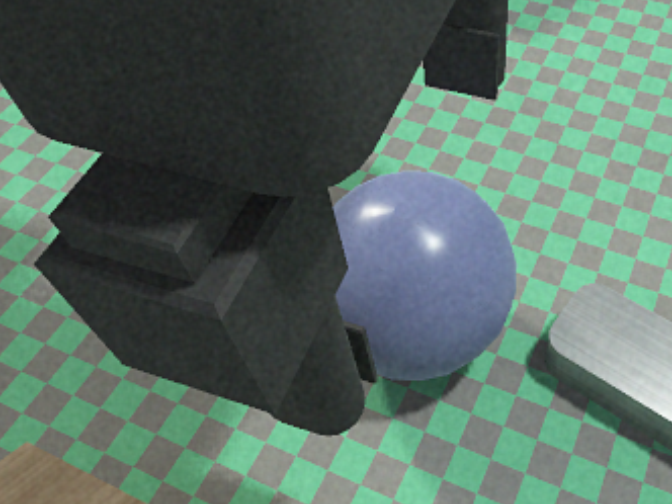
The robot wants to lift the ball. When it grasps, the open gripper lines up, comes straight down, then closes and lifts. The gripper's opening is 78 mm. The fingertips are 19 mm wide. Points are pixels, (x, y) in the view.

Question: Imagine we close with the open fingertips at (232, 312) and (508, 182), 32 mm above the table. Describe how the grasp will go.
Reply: It's held firmly, and lifts cleanly.
